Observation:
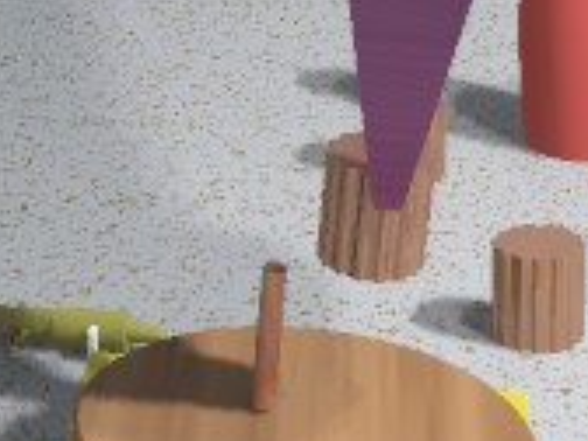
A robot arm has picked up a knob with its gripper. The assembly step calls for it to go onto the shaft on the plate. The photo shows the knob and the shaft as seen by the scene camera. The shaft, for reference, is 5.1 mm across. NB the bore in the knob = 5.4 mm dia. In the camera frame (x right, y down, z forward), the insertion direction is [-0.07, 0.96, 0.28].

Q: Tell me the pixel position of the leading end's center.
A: (370, 258)
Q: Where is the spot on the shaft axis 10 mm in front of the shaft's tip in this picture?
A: (279, 217)
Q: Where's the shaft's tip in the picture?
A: (275, 263)
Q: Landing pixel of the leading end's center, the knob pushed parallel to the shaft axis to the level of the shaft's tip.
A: (368, 273)
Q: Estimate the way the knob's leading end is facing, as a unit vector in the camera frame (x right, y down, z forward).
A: [-0.08, 0.94, 0.33]
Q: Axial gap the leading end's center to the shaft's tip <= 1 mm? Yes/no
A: no
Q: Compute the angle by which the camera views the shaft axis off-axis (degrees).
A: 67 deg
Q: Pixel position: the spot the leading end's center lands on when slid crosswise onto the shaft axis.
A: (276, 248)
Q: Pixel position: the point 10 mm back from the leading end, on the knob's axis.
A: (375, 213)
